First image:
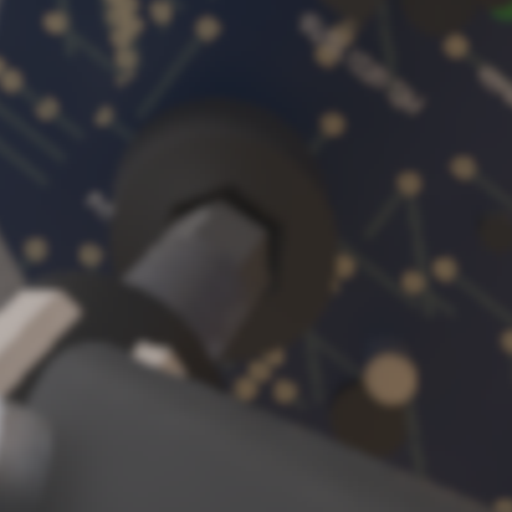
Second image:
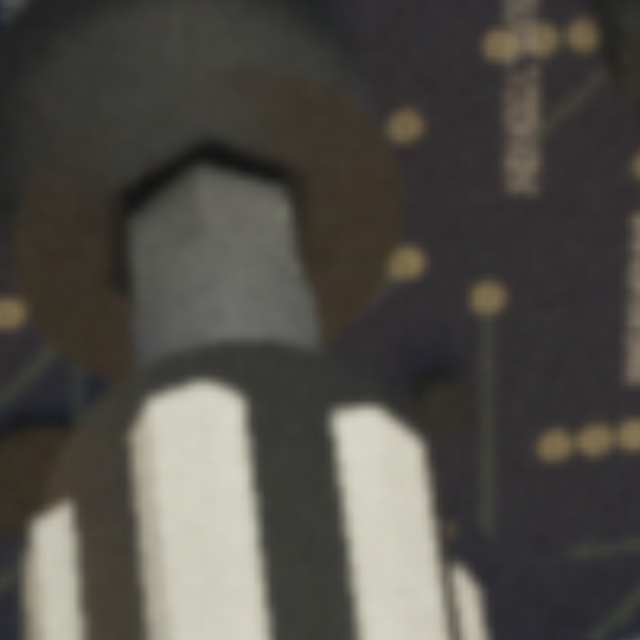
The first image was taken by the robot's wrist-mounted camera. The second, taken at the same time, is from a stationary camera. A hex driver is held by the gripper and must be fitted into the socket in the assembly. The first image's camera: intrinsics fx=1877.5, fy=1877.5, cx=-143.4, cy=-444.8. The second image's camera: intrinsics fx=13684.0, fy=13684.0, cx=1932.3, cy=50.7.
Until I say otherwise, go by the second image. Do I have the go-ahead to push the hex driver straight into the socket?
Not yet. Tilt the hex driver's back end 5 degrees right and 15 degrees to the far side, pivoting on its tip. Roll it 10 degrees clockwise, as seen from its back end. Then slide it straight in.
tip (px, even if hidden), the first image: (223, 251)
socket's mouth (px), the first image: (223, 248)
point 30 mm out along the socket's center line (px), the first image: (231, 401)
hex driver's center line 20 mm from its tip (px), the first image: (156, 336)
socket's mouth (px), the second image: (208, 230)
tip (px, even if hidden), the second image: (214, 242)
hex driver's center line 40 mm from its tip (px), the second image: (250, 576)
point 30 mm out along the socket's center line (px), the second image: (335, 591)
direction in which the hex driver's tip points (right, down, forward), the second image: [-0.16, -0.37, 0.92]
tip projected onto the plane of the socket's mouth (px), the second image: (210, 229)
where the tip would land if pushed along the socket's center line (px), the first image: (223, 247)
